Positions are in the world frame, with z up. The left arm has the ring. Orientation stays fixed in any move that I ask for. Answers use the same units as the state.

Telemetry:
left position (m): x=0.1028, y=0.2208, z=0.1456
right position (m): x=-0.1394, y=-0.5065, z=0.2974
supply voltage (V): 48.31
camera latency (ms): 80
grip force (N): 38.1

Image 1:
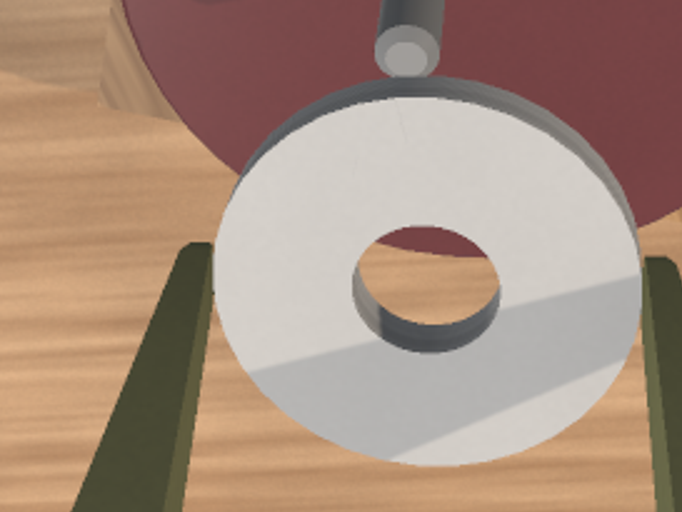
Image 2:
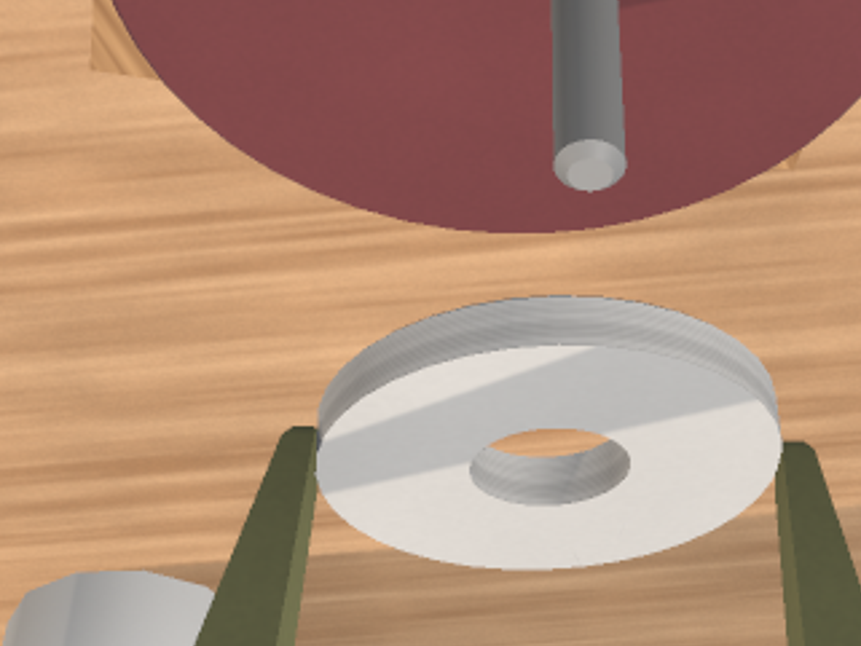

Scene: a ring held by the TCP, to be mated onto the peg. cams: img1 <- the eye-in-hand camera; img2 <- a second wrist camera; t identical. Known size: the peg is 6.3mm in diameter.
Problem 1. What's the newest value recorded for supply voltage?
48.31 V
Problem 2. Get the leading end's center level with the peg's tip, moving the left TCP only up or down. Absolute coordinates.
x=0.1028, y=0.2208, z=0.1177
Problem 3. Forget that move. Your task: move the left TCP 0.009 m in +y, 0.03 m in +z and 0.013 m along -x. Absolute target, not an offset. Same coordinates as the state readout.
x=0.0898, y=0.2298, z=0.1756
